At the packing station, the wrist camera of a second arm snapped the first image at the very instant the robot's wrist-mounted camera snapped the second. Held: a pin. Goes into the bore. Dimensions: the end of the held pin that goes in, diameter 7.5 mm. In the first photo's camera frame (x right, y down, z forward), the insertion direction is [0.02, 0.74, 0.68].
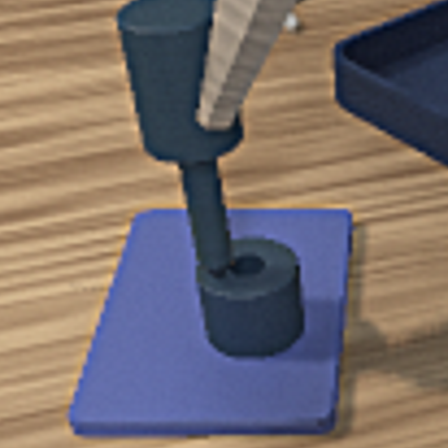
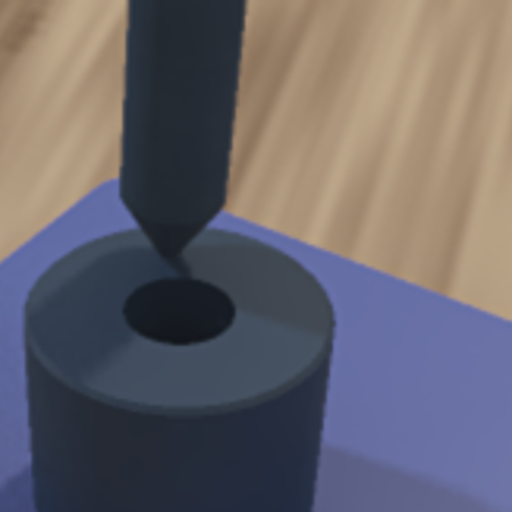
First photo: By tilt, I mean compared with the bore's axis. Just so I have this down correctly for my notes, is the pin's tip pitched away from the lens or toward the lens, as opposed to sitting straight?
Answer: Toward
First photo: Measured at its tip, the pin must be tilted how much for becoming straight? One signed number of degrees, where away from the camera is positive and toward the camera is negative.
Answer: +2°
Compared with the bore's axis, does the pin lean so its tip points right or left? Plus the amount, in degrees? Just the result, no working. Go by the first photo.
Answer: 1° right
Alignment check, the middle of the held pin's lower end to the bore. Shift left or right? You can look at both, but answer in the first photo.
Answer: right
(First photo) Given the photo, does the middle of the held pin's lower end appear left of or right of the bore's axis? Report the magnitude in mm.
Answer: 6 mm left
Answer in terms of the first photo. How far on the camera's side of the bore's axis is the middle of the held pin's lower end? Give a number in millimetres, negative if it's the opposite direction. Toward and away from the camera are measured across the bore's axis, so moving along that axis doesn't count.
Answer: 3
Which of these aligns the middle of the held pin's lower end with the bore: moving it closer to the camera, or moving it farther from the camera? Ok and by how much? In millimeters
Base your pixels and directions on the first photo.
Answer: 3 mm farther
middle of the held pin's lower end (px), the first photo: [218, 277]
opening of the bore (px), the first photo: [246, 265]
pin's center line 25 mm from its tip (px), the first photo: [199, 168]
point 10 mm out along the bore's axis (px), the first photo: [241, 224]
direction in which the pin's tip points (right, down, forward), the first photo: [0.05, 0.76, 0.65]
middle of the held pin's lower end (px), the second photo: [168, 250]
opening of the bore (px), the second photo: [179, 310]
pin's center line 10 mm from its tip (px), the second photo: [178, 119]
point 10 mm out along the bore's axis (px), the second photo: [183, 178]
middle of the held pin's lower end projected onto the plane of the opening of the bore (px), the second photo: [168, 253]
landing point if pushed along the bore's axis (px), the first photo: [218, 278]
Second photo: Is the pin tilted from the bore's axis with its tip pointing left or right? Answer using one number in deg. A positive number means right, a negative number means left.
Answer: -3
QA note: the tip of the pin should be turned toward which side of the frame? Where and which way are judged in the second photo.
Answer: Right
